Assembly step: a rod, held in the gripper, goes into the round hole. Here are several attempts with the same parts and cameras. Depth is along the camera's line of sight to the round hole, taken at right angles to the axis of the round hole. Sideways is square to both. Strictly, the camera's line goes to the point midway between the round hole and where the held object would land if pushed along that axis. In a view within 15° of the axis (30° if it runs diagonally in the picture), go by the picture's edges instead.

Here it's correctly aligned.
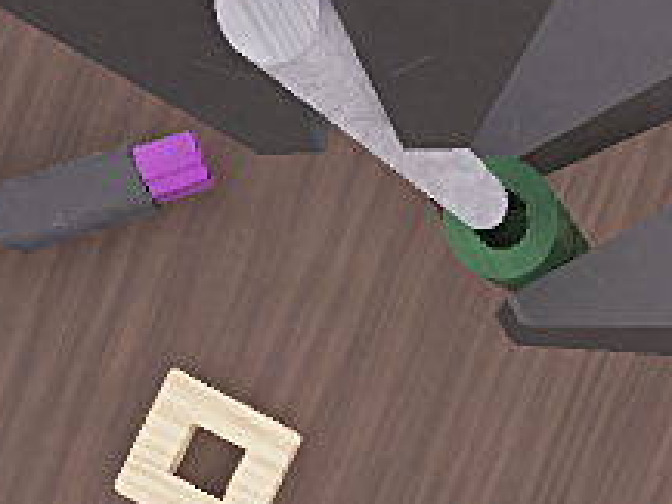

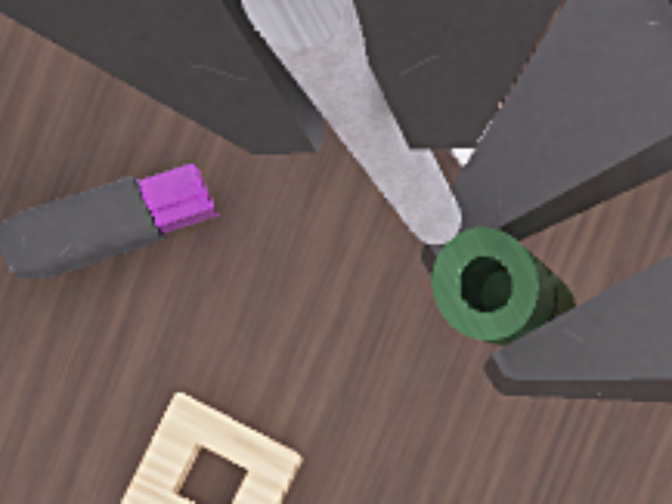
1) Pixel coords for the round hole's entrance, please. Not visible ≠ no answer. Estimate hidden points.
(485, 284)

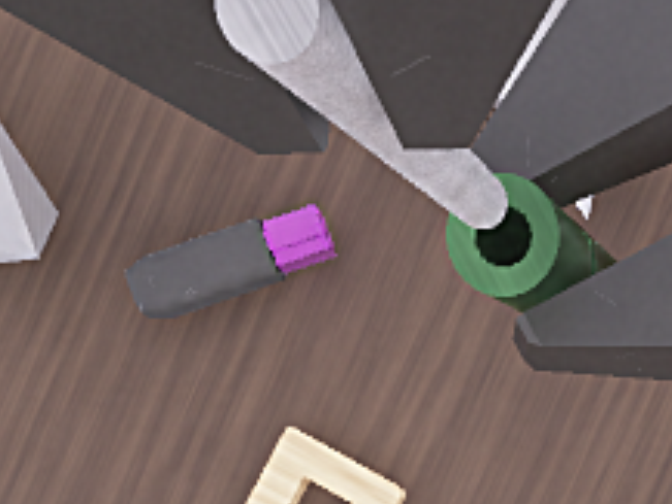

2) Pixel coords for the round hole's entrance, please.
(502, 235)

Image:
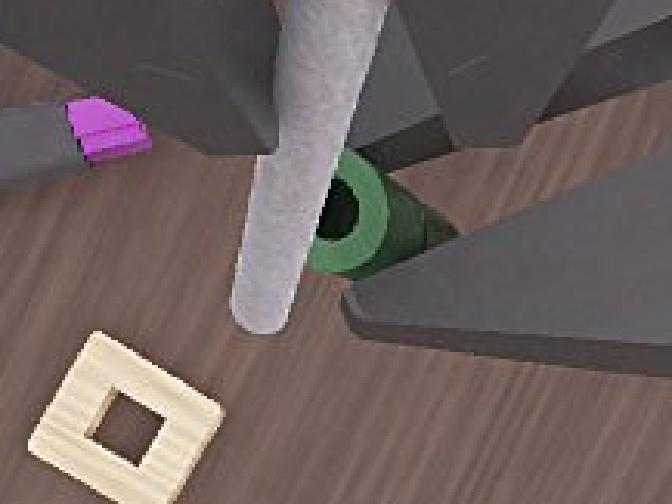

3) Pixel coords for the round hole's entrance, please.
(328, 208)

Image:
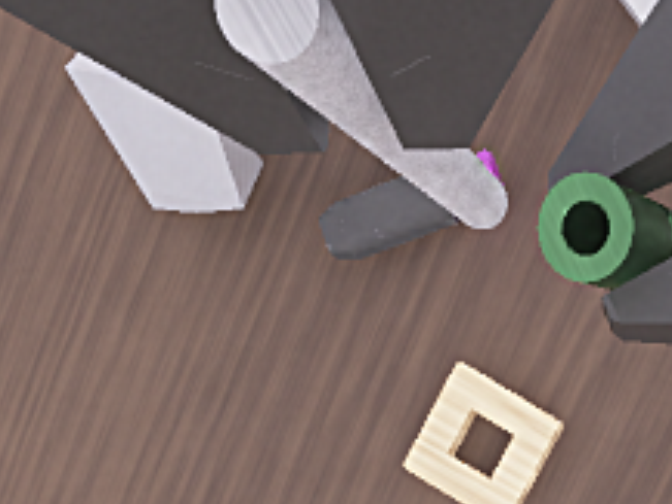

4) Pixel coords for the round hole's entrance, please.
(584, 227)

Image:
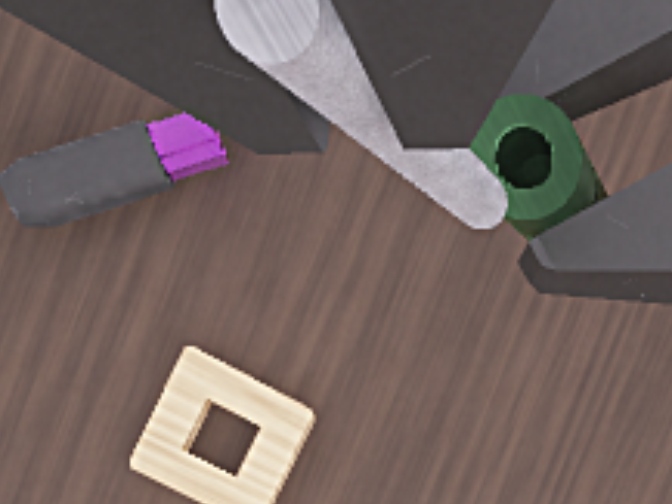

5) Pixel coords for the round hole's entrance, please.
(524, 157)

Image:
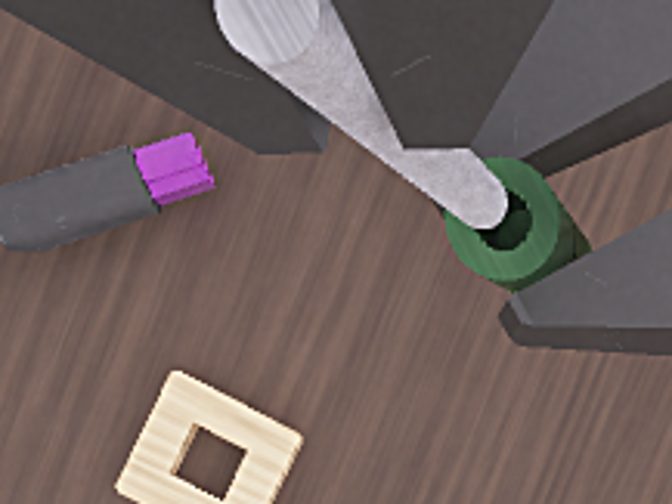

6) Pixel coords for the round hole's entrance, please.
(502, 219)

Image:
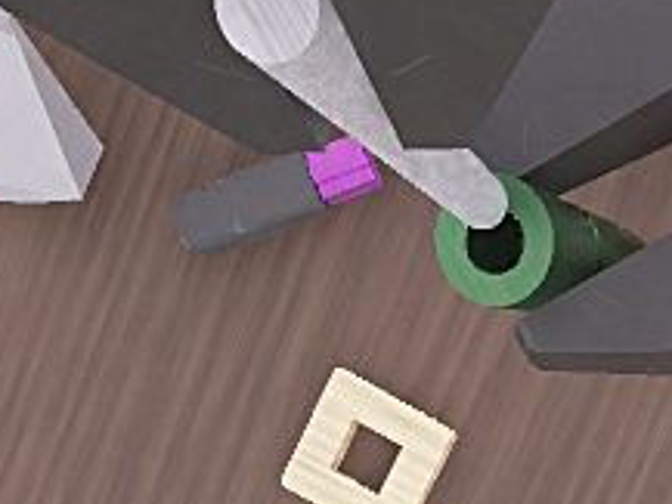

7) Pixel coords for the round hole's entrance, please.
(493, 240)
